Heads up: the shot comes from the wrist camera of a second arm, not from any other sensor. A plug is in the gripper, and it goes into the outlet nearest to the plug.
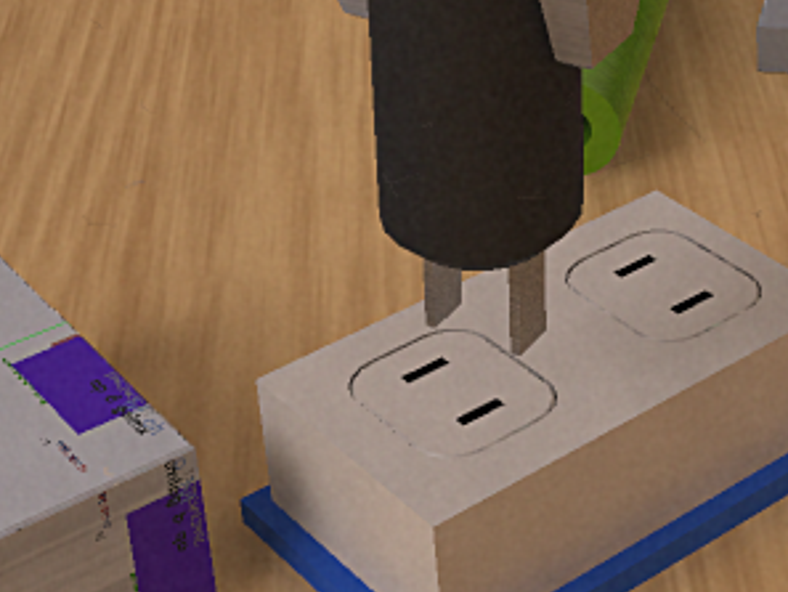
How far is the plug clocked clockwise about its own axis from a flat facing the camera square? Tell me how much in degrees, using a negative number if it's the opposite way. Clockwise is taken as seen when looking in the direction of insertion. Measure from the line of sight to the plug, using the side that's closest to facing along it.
33.0
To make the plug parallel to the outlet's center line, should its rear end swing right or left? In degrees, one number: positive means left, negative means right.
2.2
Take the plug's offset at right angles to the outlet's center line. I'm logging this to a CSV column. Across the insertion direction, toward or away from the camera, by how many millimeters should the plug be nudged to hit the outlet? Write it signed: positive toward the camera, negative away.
-8
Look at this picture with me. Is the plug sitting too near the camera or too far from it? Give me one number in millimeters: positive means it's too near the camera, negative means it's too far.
+8 mm
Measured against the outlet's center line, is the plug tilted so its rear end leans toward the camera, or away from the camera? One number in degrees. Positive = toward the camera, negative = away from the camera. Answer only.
1.4
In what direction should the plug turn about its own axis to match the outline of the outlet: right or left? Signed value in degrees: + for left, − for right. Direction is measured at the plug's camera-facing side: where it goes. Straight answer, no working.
22.0
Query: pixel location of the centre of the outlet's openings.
[452, 390]
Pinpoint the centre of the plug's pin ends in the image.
[486, 329]
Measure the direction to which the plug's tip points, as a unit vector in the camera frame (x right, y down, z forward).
[-0.03, 0.90, 0.44]
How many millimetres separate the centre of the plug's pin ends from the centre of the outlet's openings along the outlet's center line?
15 mm
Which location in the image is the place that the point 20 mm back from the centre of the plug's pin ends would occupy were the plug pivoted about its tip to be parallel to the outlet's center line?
[475, 196]
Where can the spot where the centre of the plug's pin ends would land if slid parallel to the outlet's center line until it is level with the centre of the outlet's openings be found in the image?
[493, 424]
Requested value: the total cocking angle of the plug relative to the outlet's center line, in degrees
2.6
